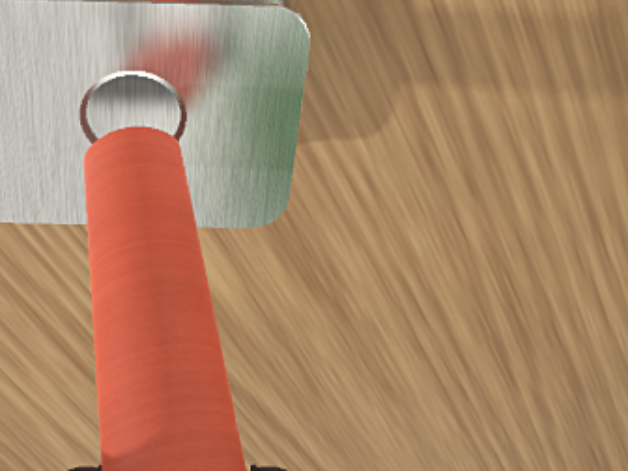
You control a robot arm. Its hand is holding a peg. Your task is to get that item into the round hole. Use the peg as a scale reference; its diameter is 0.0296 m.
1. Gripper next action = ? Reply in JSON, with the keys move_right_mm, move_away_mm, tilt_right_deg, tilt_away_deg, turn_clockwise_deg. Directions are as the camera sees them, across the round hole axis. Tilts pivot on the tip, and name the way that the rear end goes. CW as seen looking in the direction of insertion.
{"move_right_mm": -1.0, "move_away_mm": -5.2, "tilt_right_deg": -11, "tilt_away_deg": -16, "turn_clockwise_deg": 0}
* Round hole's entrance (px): (133,117)
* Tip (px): (132,153)
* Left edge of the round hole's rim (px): (85,112)
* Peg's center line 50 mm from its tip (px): (154,319)
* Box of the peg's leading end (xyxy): [90, 126, 173, 177]
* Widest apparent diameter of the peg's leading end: 84 px
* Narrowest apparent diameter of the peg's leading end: 50 px
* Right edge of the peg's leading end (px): (173,150)
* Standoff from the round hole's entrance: 1.13 cm
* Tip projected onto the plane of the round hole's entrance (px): (134,131)
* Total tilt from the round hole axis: 19 degrees
